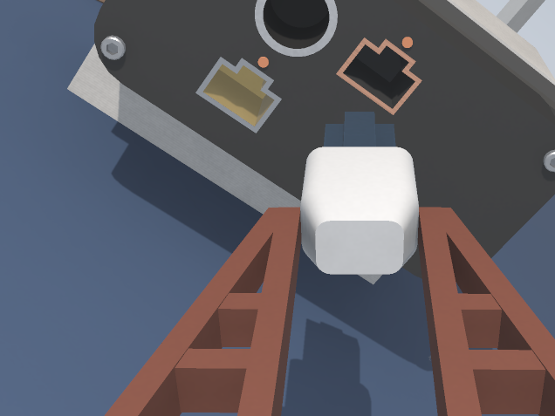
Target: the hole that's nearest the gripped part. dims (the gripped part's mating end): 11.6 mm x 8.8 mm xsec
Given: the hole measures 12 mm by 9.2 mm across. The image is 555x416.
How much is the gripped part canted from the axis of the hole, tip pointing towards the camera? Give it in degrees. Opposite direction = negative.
0
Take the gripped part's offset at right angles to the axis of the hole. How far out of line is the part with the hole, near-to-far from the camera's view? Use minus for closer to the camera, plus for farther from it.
+4.8 mm
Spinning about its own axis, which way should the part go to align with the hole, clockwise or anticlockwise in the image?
It should go clockwise.
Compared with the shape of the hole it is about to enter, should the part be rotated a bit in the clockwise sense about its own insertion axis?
Yes
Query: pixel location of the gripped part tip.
(359, 140)
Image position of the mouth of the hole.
(379, 77)
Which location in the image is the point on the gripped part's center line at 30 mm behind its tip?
(359, 227)
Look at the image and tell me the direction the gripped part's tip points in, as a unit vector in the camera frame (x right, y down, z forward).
[0.02, -0.49, 0.87]
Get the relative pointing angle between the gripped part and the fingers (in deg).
0°
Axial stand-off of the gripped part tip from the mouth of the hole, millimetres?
18.7 mm
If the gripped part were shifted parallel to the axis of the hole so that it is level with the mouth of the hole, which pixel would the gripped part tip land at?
(359, 101)
